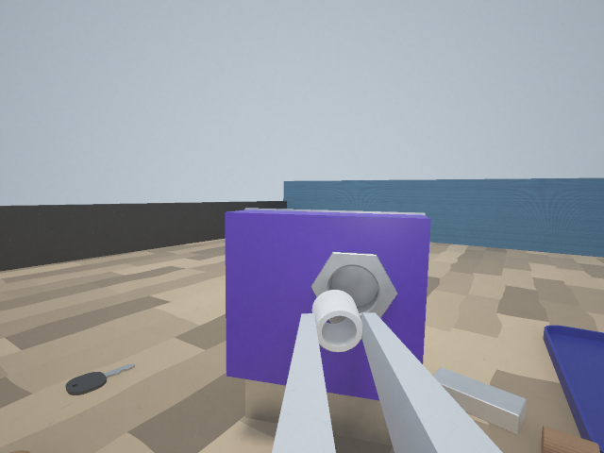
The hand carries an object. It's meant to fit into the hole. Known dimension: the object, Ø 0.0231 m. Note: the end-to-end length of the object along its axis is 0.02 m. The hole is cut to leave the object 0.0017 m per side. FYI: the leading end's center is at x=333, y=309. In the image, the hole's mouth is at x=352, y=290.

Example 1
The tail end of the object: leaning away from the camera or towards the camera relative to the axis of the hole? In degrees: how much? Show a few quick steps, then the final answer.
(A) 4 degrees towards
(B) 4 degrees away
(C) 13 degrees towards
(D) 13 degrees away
Leading end at x=333, y=309
20 mm back along its center line: x=339, y=331
If it were straight, that would be at x=327, y=324
The difference has a component of 2.7 px away from the camera
At about 2.02 px/mm, that's 2.7 / 2.02 = 1.3 mm
Its tail end leans asin(1.3 / 20) = 4° that way, so its leading end points towards the camera
So: B
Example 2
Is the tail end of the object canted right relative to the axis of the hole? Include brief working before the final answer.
Leading end at x=333, y=309
20 mm back along its center line: x=339, y=331
If it were straight, that would be at x=327, y=324
The difference has a component of 12.8 px right
At about 2.19 px/mm, that's 12.8 / 2.19 = 5.8 mm
Its tail end leans asin(5.8 / 20) = 17° that way, so its leading end points left
So: yes
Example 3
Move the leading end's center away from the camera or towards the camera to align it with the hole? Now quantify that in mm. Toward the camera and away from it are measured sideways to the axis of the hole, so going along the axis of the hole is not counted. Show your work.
Leading end at x=333, y=309, hole at x=352, y=290
Gap along the axis ≈ 7.2 mm
Pushed straight in, it lands at x=335, y=305
Its miss has a component of 20.1 px away from the camera
Scale that way ≈ 1.77 px/mm
Offset = 20.1 / 1.77 = 11.4 mm
So: 11.4 mm towards
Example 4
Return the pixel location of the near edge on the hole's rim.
x=360, y=267
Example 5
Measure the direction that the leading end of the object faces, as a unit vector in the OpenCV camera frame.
[-0.02, -0.25, 0.97]
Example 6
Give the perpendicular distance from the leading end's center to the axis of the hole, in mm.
12.8
